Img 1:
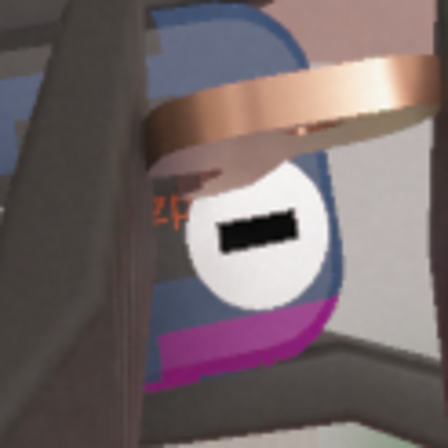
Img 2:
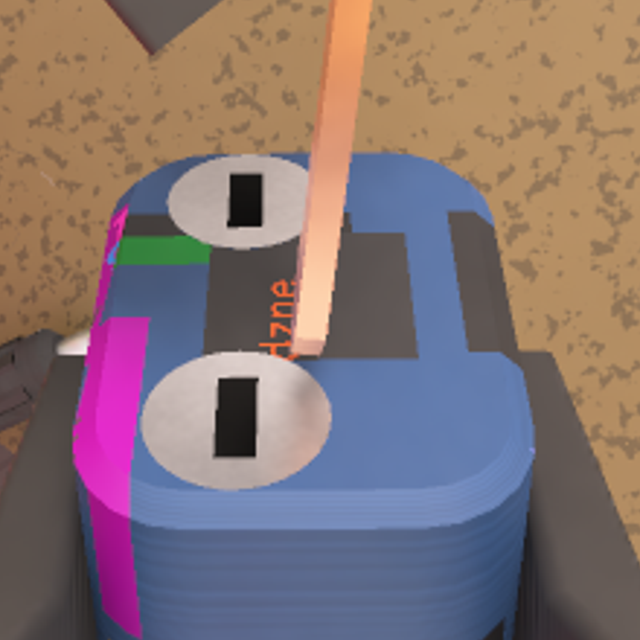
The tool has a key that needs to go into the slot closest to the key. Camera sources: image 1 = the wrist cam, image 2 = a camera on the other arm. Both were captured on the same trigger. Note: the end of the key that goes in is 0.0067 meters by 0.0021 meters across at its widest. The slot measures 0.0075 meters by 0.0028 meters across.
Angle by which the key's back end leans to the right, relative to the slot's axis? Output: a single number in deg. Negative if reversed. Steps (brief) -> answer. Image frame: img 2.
Tip at (305, 345)
20 mm back along its center line: (338, 84)
If it were straight, that would be at (303, 101)
The difference has a component of 37.0 px to the right
At about 16.14 px/mm, that's 37.0 / 16.14 = 2.3 mm
Its back end leans asin(2.3 / 20) = 7° that way, so its tip points to the left
Answer: 7
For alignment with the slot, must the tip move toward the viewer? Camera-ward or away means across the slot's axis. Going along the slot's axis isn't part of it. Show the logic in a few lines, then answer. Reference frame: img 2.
Img 2: tip at (305, 345), slot at (236, 417)
Img 1: tip at (205, 185), slot at (258, 231)
Let g be the gap along the axis, d the offset away from img 2's camera, and s the offset to the right in img 2
s ≈ 4.8 mm
In img 2 it looks 4.6 mm out along the axis: 0.7 g + 0.71 d - 0.02 s = 4.6
In img 1 it looks -4.5 mm out along the axis: 0.3 g - 0.93 d - 0.2 s = -4.5
Solving: g = 2.1 mm, d = 4.5 mm
Answer: Yes
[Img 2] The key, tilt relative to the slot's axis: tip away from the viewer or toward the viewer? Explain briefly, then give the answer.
If it were straight, the key would be seen about 47° from end-on
It's seen about 54° from end-on
Its back end leans 54 - 47 = 7° away from the viewer, so its tip points toward the viewer
Answer: Toward
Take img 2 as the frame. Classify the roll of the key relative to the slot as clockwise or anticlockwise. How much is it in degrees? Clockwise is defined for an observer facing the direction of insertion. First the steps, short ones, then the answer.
Across its tip, its midline runs from (290, 344) to (319, 346)
Matched to the slot, that would run from (290, 344) to (319, 346)
So it's rolled about 0°
Answer: 0 deg
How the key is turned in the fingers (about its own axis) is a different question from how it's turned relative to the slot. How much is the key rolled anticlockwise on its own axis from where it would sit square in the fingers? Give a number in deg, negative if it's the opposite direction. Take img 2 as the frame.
11
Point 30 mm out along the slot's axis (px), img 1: (386, 231)
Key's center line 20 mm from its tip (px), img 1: (244, 154)
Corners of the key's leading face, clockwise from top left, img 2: (290, 335), (319, 338), (320, 355), (290, 353)
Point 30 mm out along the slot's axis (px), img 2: (218, 28)
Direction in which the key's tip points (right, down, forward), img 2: [-0.10, 0.89, 0.45]
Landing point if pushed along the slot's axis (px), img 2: (305, 367)
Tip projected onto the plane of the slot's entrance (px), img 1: (198, 185)
